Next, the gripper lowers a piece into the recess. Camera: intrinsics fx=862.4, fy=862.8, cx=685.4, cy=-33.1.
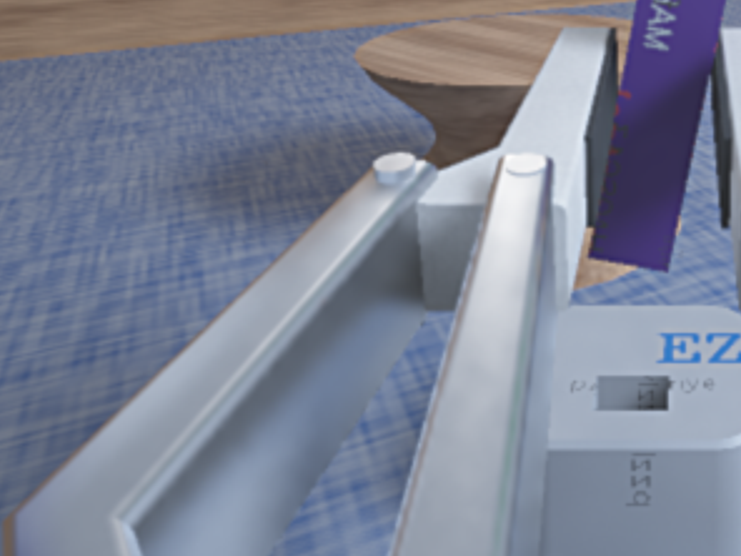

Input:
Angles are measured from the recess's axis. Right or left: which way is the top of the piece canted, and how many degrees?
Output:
Right, 11 degrees
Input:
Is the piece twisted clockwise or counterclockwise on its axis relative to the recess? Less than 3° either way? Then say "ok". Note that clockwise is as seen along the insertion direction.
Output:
ok
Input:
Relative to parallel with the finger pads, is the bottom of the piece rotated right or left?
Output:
Left
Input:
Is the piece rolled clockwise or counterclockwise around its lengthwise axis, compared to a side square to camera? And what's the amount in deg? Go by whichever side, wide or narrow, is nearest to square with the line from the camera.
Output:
2° counterclockwise
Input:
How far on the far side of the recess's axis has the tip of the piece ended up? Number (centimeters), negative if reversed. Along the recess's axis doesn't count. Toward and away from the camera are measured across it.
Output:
-1.44
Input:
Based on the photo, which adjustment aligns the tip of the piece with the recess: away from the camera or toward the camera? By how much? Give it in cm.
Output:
1.44 cm away
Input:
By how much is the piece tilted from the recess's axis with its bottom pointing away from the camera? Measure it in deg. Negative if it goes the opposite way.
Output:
5
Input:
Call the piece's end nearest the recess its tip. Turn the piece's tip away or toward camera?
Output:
toward
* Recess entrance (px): (631, 392)
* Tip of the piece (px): (629, 250)
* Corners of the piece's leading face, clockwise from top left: (593, 228), (669, 242), (668, 273), (586, 258)
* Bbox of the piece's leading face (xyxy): [586, 228, 669, 273]
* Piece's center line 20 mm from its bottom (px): (649, 150)
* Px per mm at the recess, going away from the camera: 3.0
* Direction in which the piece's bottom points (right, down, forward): [-0.19, 0.96, 0.20]
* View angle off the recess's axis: 56°
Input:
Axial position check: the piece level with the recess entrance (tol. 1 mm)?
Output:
No
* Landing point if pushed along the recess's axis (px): (630, 439)
